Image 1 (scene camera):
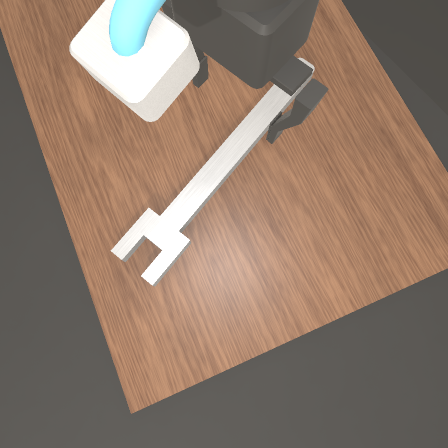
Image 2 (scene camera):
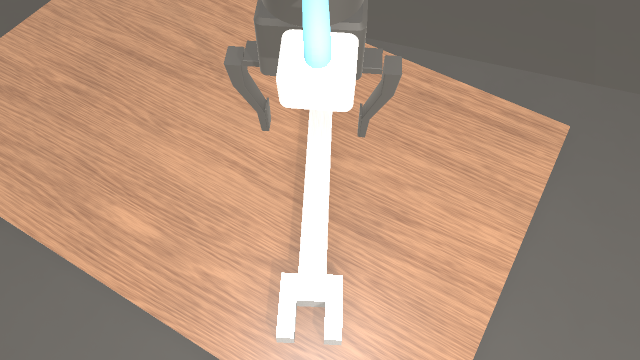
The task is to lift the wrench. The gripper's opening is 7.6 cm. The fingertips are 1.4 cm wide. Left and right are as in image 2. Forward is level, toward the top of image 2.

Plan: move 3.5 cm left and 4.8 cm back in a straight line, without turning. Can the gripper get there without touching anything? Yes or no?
Yes
